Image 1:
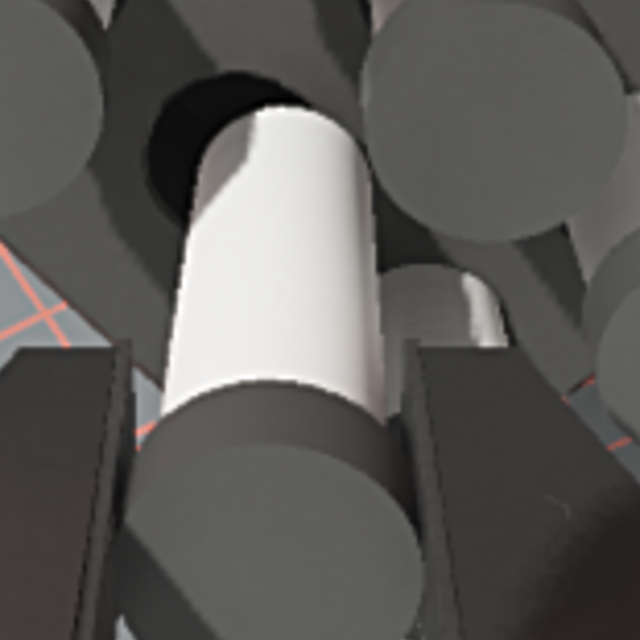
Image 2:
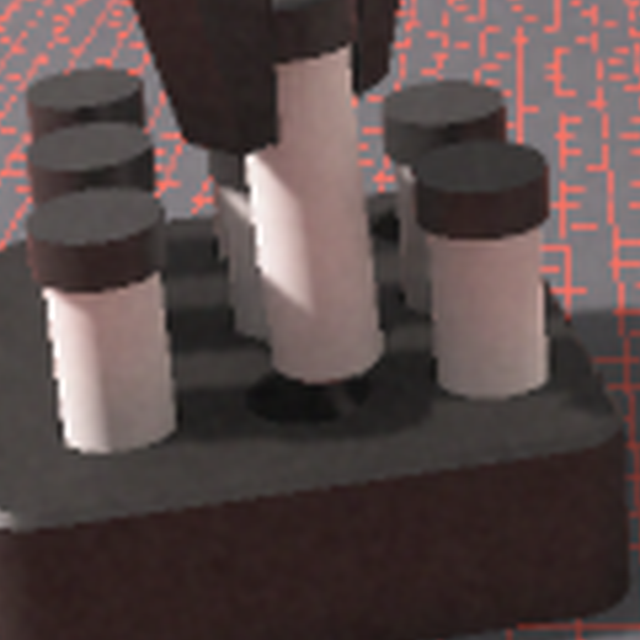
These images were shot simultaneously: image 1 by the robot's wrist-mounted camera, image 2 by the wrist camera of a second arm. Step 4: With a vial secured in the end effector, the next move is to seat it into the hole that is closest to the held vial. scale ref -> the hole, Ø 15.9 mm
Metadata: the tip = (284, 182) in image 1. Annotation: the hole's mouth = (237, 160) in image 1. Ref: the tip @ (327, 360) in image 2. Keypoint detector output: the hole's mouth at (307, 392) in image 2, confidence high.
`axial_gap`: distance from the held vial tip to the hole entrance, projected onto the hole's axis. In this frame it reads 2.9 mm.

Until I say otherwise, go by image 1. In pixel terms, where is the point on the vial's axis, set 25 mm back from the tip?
(277, 331)

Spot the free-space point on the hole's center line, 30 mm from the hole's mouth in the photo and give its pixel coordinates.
(224, 346)

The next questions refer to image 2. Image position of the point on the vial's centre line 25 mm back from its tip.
(307, 188)

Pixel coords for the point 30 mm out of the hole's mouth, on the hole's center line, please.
(288, 184)

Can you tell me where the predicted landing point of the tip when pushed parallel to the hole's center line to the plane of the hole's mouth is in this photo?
(329, 380)

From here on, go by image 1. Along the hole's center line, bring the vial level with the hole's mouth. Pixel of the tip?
(284, 167)

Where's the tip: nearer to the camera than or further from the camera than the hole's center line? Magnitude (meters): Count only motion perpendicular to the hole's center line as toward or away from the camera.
0.0006 m further

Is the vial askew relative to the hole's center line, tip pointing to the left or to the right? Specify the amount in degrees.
0.9° right

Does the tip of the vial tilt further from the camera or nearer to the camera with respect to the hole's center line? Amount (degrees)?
1.5° further

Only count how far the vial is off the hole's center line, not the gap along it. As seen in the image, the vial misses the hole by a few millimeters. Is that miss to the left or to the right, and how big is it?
To the right, 4.2 mm

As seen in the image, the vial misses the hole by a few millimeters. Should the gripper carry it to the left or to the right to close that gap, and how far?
To the left, 4.2 mm

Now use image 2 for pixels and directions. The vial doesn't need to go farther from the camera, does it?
No, it doesn't.
